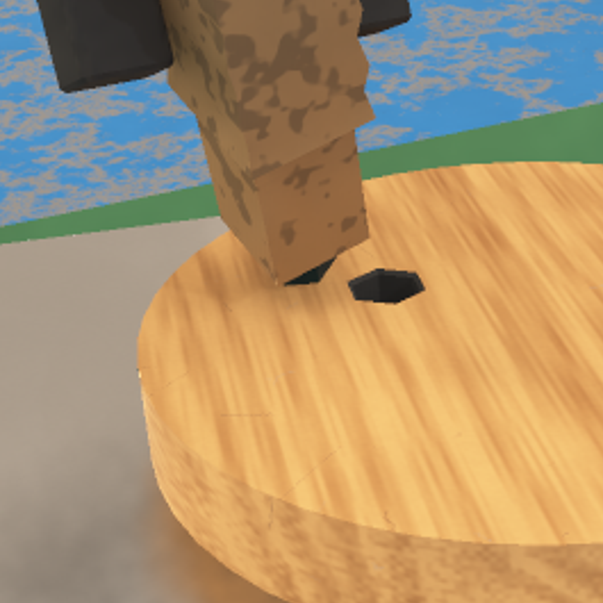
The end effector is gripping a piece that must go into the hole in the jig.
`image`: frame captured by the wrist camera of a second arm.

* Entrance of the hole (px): x=386, y=285
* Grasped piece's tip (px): x=301, y=262
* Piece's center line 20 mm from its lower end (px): x=276, y=138
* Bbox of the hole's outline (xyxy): [352, 270, 420, 301]
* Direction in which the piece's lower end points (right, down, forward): [0.09, 0.62, 0.78]
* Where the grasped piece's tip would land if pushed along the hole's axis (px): x=303, y=280

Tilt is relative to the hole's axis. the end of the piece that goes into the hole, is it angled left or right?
right

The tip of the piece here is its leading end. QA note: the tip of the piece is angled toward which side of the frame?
Right

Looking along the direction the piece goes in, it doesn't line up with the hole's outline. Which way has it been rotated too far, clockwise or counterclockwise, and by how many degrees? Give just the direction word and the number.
counterclockwise 19

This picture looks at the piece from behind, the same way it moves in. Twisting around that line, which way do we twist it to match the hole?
Clockwise.

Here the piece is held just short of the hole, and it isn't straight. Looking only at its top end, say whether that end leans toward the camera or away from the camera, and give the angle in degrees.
Toward the camera, 21°

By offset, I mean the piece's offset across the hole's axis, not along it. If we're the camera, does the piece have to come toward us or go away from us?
toward us

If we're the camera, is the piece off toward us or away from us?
away from us
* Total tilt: 21°
